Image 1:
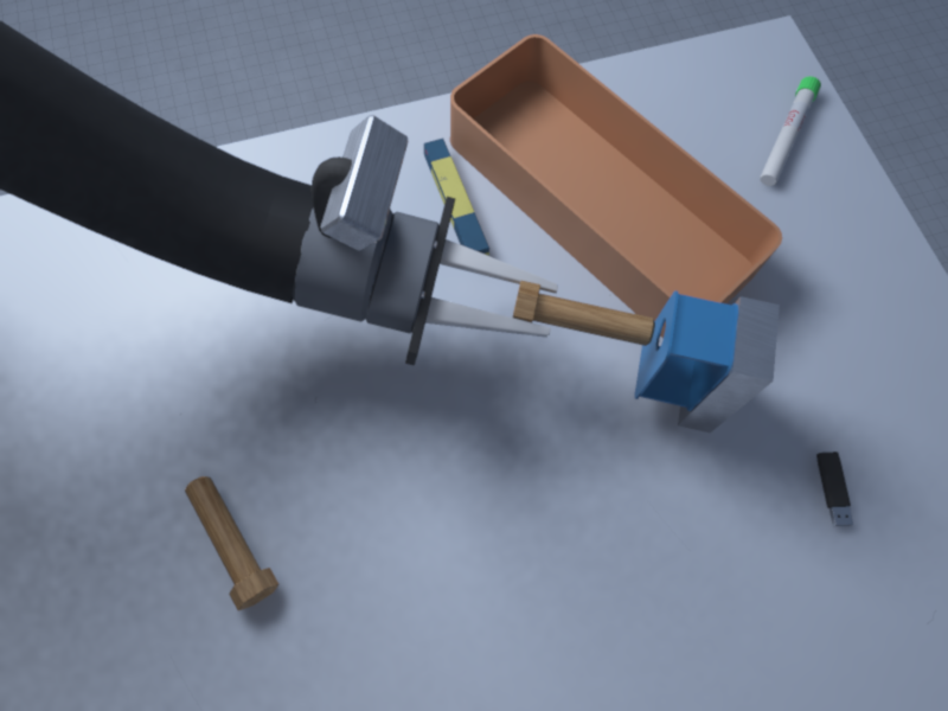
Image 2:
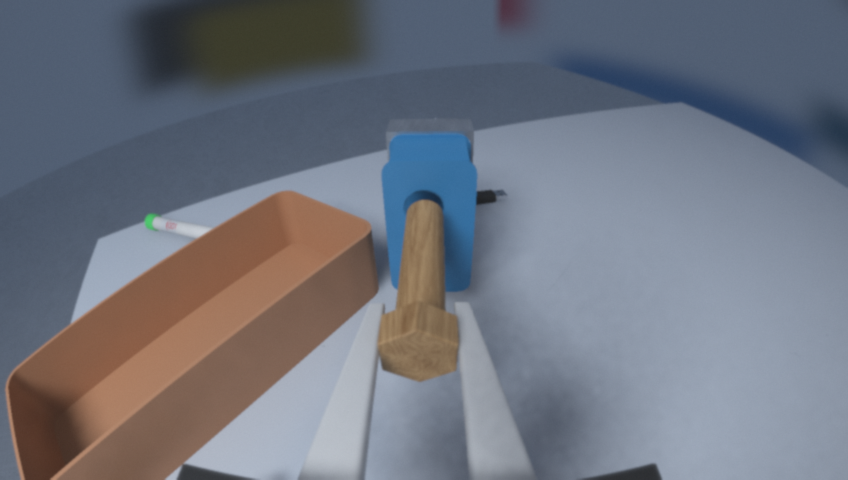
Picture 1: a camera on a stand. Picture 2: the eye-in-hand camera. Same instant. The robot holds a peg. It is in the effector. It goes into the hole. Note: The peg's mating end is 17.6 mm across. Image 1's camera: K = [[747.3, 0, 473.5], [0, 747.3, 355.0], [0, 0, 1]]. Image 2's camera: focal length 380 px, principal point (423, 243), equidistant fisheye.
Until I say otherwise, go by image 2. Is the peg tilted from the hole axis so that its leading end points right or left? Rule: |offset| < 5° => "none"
none
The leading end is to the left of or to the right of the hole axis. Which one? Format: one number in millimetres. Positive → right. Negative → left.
0
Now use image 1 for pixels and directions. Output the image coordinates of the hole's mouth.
(660, 334)
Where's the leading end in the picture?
(652, 332)
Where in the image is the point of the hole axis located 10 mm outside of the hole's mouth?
(644, 330)
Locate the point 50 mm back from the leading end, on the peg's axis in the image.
(571, 314)
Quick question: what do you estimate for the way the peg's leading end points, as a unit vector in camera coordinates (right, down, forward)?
[0.97, 0.22, -0.05]
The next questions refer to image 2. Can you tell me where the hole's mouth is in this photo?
(424, 208)
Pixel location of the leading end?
(425, 213)
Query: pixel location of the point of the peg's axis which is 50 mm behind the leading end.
(421, 284)
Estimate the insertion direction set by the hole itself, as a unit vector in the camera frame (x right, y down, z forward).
[0.03, -0.59, 0.80]
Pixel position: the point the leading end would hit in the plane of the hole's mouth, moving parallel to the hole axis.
(425, 207)
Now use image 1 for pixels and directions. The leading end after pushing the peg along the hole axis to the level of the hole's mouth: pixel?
(661, 334)
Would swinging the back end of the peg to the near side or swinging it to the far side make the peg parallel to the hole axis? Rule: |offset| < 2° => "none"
none
